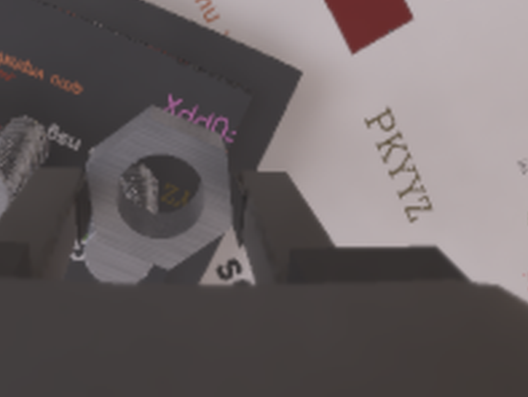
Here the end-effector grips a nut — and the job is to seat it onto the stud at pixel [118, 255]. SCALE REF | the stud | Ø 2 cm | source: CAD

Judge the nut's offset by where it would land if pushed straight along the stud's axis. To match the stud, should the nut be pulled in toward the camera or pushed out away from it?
Pushed out

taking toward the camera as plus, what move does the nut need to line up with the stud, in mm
-24.4 mm

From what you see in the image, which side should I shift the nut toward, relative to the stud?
The left

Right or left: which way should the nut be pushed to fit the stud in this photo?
It should be pushed to the left.

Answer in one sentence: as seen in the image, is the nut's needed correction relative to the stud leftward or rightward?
Its needed correction is leftward.
